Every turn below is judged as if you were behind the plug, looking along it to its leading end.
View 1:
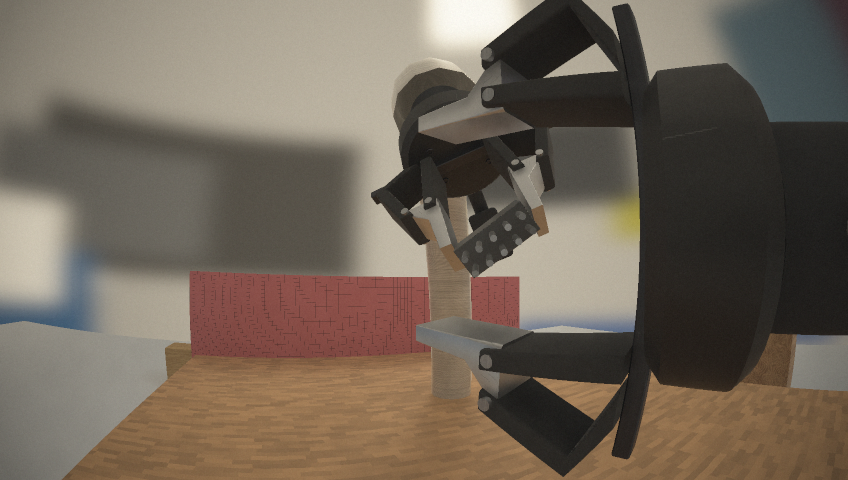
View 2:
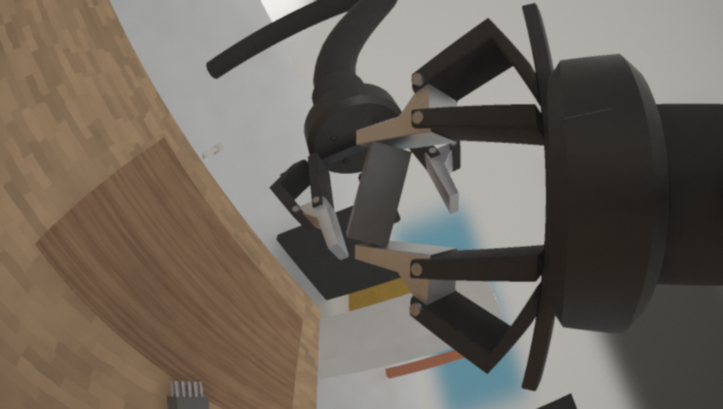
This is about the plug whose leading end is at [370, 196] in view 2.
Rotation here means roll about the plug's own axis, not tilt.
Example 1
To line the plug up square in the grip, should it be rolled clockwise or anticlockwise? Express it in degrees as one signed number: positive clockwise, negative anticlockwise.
-14.1
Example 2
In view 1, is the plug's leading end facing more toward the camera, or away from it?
Toward
